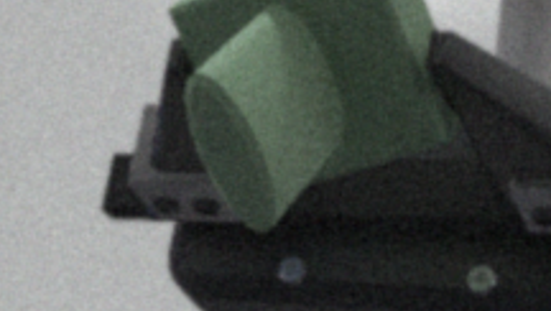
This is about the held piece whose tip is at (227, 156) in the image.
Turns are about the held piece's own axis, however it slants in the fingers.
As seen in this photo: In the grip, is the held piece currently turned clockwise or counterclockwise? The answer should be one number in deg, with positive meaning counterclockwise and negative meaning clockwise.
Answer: 17
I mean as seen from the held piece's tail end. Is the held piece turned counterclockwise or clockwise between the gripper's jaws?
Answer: Clockwise
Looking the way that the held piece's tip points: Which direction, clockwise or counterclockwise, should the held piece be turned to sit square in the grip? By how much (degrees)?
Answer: 17° counterclockwise
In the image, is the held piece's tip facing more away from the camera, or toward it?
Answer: Toward
